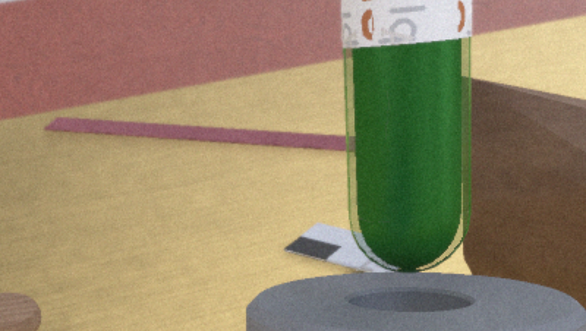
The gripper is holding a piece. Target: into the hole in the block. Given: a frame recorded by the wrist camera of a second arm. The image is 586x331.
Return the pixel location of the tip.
(409, 270)
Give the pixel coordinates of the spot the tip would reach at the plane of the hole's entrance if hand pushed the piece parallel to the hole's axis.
(409, 298)
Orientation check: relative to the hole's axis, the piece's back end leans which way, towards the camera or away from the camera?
towards
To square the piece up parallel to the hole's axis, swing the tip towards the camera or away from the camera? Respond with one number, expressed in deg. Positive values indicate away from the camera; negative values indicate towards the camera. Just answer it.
-3
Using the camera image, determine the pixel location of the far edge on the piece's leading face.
(409, 268)
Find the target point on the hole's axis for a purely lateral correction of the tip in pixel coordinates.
(410, 270)
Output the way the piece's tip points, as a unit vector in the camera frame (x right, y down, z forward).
[0.09, 0.95, 0.28]
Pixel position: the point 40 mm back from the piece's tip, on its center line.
(406, 61)
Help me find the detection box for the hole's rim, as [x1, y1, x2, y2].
[348, 287, 471, 311]
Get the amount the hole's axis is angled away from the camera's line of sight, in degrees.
79°
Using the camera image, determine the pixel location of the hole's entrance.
(409, 298)
